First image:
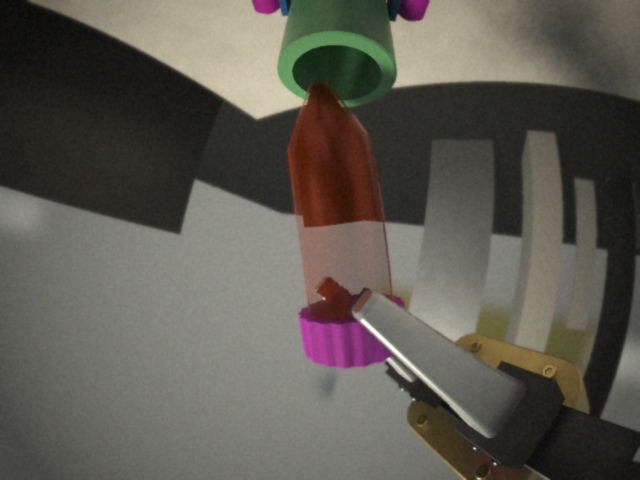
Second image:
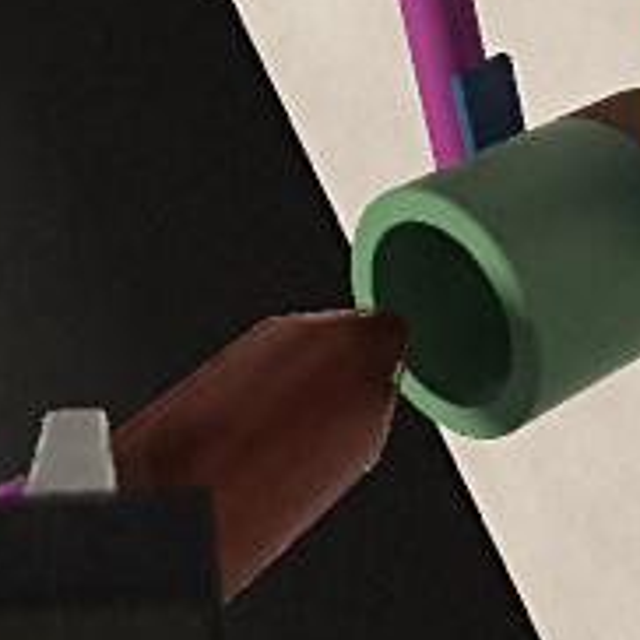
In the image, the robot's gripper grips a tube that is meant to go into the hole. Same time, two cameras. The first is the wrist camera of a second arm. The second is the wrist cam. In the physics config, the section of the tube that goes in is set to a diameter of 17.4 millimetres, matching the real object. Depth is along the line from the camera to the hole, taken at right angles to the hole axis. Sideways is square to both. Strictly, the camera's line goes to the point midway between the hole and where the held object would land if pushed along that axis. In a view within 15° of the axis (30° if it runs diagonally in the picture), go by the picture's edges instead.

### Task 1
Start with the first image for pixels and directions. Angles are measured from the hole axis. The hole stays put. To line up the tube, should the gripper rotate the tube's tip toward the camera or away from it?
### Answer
Rotate the tip 4.1° away from the camera.
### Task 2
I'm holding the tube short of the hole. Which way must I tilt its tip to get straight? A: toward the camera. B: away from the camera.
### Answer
B
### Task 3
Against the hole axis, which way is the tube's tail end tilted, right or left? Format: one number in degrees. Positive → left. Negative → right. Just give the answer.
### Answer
-11.8
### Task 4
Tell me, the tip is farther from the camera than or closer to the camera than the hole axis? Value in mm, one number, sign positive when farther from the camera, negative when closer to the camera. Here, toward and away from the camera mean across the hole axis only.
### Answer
1.3
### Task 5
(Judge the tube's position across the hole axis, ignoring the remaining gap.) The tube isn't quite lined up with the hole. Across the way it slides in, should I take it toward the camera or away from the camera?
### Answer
toward
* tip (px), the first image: (318, 85)
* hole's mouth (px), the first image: (336, 76)
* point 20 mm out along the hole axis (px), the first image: (333, 152)
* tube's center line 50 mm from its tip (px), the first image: (351, 310)
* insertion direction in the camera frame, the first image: [0.08, -0.99, 0.08]
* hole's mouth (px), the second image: (437, 314)
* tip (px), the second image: (397, 324)
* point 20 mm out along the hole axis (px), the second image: (293, 386)
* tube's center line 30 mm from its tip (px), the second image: (219, 474)
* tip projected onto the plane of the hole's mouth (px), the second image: (412, 316)
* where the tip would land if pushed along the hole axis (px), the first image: (319, 78)
